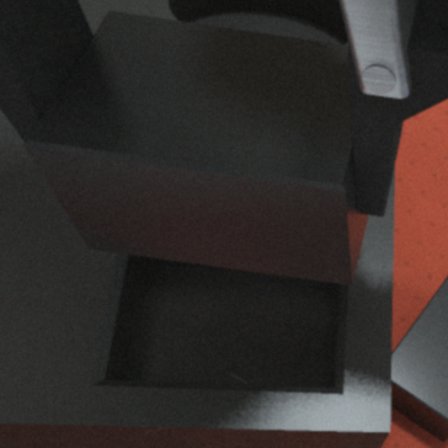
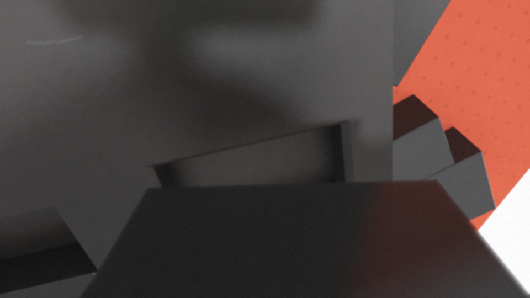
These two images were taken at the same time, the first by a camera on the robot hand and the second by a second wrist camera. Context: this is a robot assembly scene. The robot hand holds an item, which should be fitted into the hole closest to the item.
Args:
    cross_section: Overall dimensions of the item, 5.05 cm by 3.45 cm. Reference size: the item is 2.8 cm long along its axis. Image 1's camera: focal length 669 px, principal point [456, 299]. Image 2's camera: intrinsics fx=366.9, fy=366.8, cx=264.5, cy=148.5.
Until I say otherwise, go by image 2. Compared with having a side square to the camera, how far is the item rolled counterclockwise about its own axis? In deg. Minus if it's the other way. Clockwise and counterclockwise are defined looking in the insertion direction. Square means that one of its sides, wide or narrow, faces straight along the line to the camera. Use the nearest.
-2

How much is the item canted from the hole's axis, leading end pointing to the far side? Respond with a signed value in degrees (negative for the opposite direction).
9

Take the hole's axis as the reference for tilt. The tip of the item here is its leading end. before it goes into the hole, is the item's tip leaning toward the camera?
no

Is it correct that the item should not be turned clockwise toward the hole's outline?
Yes

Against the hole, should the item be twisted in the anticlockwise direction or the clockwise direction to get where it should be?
anticlockwise

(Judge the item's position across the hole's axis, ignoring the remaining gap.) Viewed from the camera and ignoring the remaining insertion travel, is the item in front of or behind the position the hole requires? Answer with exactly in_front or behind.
in_front

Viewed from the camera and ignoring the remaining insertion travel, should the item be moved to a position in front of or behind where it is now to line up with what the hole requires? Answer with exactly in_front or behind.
behind

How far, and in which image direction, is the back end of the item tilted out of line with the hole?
7° to the left

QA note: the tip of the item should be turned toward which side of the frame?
Left
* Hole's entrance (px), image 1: [231, 310]
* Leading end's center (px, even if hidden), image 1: [246, 200]
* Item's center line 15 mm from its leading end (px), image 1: [232, 148]
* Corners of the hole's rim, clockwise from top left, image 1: [128, 236], [342, 253], [335, 385], [102, 377]
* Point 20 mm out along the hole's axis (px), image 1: [222, 276]
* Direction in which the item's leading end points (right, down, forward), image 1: [-0.09, 0.53, 0.84]
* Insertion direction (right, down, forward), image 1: [-0.21, 0.38, 0.90]
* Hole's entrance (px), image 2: [260, 199]
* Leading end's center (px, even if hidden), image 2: [291, 258]
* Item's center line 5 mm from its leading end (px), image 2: [292, 276]
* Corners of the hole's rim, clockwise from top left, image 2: [152, 171], [343, 127], [350, 222], [191, 258]
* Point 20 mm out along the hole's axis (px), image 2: [269, 253]
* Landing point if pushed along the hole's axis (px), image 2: [269, 163]
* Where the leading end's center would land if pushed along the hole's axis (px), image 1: [255, 268]
